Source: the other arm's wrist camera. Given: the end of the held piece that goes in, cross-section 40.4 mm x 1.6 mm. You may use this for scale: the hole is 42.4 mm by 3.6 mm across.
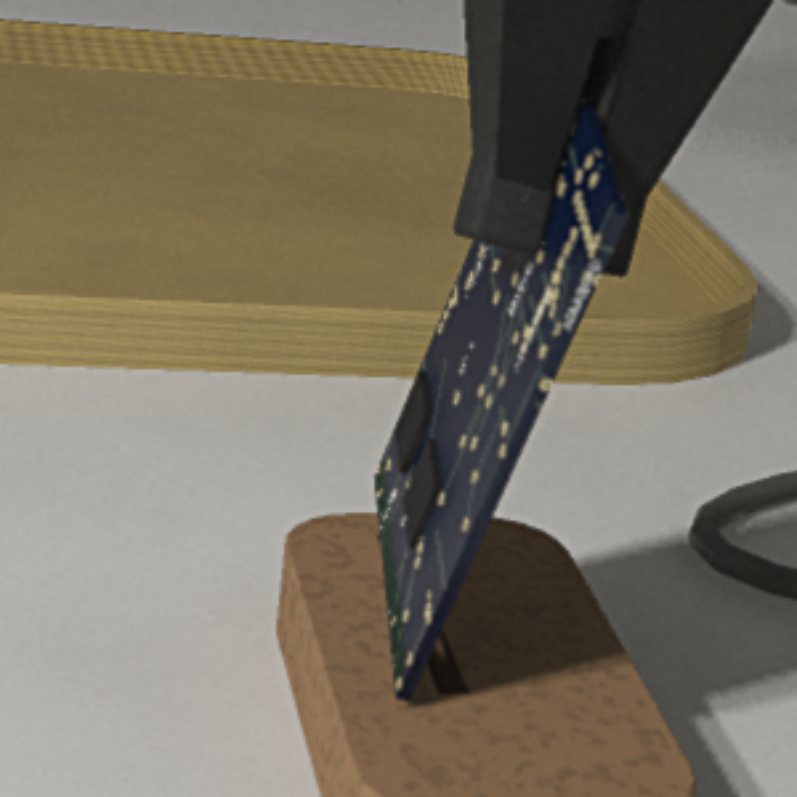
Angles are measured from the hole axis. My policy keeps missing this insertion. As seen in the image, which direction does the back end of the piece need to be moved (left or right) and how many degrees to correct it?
Left, 14 degrees
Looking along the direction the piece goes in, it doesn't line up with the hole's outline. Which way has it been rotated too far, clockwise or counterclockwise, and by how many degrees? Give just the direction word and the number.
clockwise 3
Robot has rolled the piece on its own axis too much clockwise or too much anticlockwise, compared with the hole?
clockwise
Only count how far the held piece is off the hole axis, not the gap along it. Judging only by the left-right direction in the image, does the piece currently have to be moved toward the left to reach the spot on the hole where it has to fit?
No
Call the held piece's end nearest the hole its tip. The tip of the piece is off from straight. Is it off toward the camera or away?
away
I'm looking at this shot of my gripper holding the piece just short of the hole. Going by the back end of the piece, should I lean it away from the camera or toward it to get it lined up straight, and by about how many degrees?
Away from the camera, 11°
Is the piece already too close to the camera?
Yes
